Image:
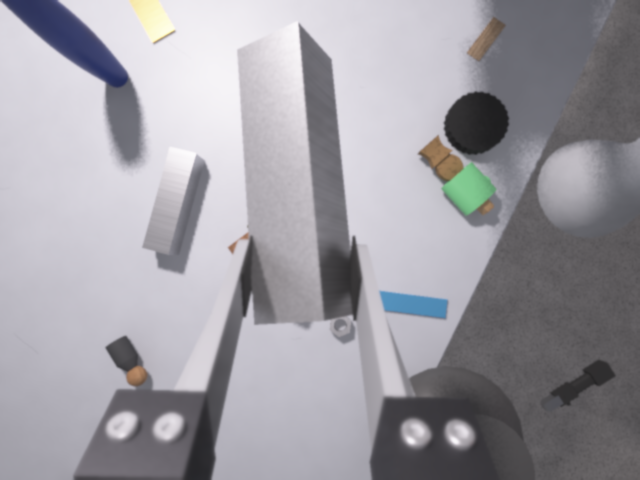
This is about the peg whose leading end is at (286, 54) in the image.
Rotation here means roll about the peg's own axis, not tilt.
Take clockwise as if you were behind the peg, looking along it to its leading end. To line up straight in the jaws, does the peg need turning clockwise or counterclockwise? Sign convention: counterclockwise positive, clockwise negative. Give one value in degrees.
-30

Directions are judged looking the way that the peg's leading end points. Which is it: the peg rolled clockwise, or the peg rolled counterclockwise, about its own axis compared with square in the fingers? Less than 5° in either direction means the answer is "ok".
Counterclockwise

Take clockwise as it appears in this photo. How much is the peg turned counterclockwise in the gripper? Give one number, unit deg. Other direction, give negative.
30
